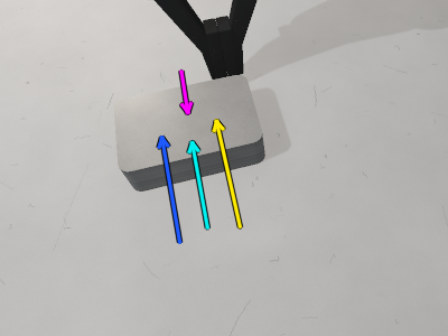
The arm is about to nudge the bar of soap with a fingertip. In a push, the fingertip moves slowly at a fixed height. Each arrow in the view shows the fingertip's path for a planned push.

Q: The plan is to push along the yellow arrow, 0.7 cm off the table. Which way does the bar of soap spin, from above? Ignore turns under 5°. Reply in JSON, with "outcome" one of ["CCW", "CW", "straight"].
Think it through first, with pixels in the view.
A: The push goes from [240, 226] to [216, 121].
In the view, it goes mostly up.
The center of mass is at [191, 131]. Projected to the push's height, it's at [192, 135].
The push's line passes right of the center of mass.
Pushing up, right of the center of mass, turns it counterclockwise.
Answer: {"outcome": "CCW"}
